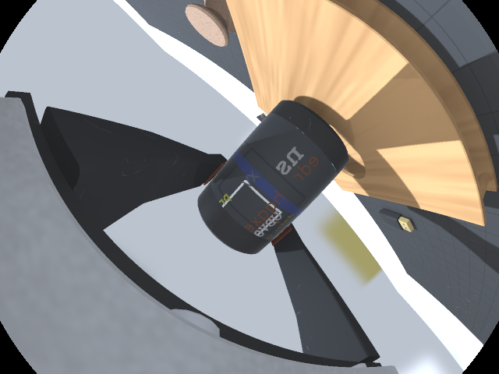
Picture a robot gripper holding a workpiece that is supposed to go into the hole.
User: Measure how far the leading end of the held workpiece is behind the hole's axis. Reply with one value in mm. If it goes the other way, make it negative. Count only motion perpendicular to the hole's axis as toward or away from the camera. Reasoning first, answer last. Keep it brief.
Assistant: Leading end at [315, 130], hole at [333, 149]
Gap along the axis ≈ 4.0 mm
Pushed straight in, it lands at [320, 126]
Its miss has a component of 7.1 px toward the viewer
Scale that way ≈ 0.56 px/mm
Offset = 7.1 / 0.56 = 12.7 mm
Answer: -12.7
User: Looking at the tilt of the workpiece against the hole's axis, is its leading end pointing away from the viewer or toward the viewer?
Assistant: toward
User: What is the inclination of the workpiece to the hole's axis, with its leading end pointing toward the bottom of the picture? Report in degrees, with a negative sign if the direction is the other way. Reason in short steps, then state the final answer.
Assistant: Leading end at [315, 130]
50 mm back along its center line: [258, 192]
If it were straight, that would be at [255, 191]
The difference has a component of 2.8 px toward the bottom of the picture
At about 1.71 px/mm, that's 2.8 / 1.71 = 1.6 mm
Its rear end leans asin(1.6 / 50) = 2° that way, so its leading end points toward the top of the picture
Answer: -2
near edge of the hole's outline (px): [347, 139]
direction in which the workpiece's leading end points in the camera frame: [0.66, -0.72, -0.22]
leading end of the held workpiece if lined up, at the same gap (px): [329, 153]
